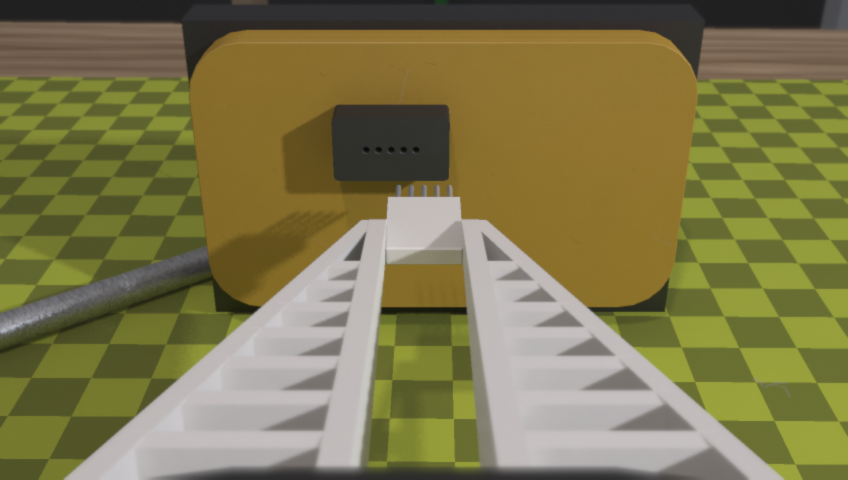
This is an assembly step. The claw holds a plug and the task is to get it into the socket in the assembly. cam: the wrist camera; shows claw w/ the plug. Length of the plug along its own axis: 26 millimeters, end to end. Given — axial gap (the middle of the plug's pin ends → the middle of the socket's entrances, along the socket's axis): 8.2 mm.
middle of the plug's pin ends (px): [424, 187]
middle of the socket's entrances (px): [390, 150]
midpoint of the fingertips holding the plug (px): [424, 230]
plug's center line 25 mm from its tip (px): [423, 252]
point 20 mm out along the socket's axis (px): [387, 192]
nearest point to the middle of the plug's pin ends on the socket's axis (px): [389, 166]
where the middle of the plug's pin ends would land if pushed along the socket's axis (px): [424, 170]
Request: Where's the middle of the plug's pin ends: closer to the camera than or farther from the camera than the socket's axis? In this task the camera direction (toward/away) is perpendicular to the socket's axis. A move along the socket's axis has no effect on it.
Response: farther
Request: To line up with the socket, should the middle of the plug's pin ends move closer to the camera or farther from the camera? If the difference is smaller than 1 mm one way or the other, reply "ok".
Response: closer
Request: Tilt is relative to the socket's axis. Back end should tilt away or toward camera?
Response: toward
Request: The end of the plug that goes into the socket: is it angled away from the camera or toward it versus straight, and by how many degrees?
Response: Toward the camera, 3°
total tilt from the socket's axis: 3°
